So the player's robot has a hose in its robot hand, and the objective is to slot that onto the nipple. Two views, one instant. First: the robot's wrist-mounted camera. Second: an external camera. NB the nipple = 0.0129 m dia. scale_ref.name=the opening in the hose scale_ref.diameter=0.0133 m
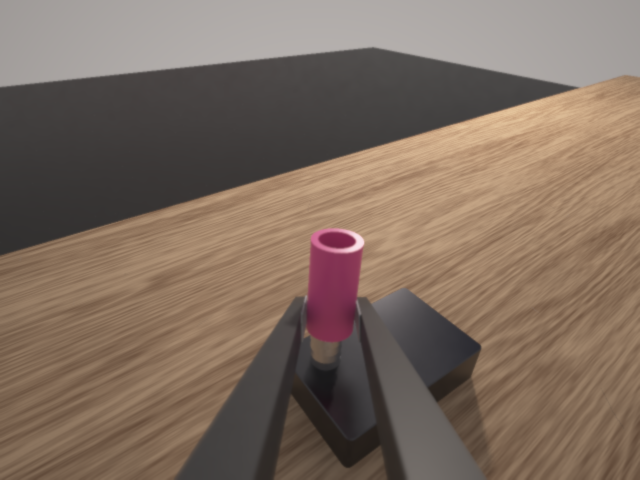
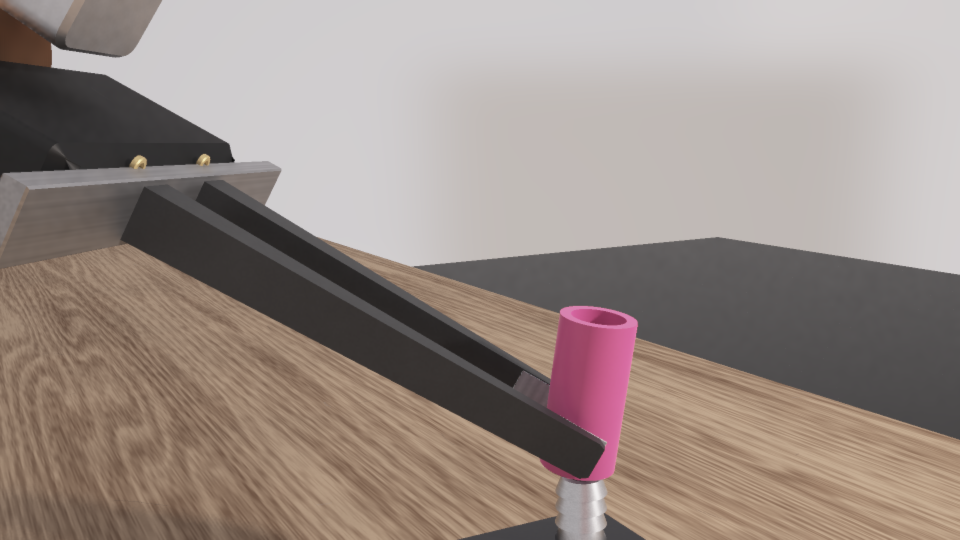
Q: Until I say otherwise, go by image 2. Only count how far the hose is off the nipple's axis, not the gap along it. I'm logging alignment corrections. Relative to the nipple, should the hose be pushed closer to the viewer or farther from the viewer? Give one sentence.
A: It should be pushed farther from the viewer.
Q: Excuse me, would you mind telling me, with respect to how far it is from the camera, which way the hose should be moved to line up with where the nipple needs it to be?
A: Farther from the camera
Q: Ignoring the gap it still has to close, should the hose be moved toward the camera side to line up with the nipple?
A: No
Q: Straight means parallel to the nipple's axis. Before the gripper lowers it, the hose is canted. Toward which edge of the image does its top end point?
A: Right
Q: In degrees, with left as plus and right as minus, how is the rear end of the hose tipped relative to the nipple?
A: -7°
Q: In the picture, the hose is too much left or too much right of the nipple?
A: Too much left
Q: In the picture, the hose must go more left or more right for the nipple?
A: More right
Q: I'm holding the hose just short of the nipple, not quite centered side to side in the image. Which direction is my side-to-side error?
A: Leftward.
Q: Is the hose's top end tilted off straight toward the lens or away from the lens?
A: Toward the lens, 2 degrees.
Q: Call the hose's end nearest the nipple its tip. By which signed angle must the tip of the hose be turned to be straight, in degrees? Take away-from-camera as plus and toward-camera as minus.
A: -2°
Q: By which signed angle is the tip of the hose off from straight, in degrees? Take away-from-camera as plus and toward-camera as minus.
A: +2°
